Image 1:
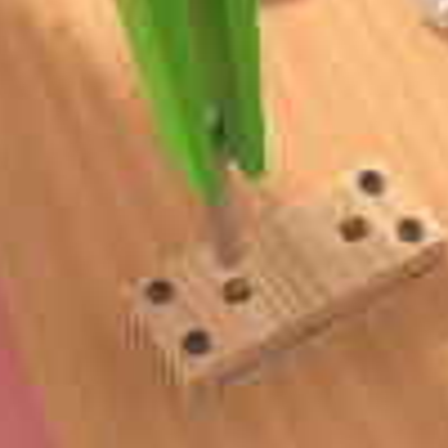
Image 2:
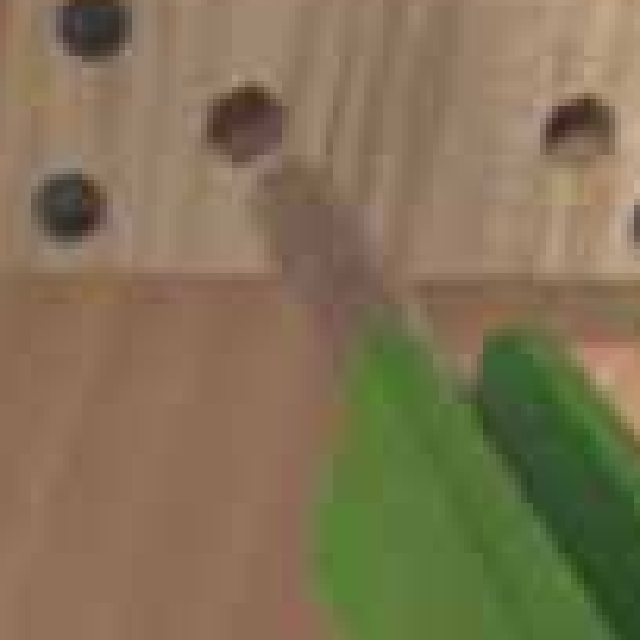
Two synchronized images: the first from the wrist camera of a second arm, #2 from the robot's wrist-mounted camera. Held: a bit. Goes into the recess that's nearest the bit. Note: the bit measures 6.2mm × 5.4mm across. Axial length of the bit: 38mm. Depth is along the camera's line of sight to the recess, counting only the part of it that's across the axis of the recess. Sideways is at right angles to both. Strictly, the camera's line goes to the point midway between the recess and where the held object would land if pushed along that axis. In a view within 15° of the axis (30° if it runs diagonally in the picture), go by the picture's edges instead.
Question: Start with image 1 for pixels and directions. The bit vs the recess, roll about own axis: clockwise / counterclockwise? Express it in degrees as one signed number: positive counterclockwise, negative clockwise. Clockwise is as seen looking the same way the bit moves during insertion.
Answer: 0
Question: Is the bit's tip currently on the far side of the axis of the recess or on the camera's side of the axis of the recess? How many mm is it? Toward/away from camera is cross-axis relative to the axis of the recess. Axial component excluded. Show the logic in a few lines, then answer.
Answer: Image 1: tip at (230, 256), recess at (236, 290)
Image 2: tip at (289, 193), recess at (246, 125)
Let g be the gap along the axis, d the offset away from image 1's camera, and s the offset to the right in image 1
s ≈ 0.0 mm
In image 1 it looks 6.2 mm out along the axis: 0.59 g + 0.81 d = 6.2
In image 2 it looks 5.2 mm out along the axis: 0.5 g - 0.45 d + 0.74 s = 5.2
Solving: g = 10.4 mm, d = 0.0 mm
So: 0.0 mm
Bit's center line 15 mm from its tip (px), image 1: (219, 205)
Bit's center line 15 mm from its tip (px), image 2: (359, 303)
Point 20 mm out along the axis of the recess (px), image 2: (333, 261)
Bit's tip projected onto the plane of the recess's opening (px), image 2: (246, 125)
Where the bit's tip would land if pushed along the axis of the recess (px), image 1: (236, 290)
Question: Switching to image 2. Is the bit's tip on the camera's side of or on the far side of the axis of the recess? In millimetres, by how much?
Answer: 0.0 mm
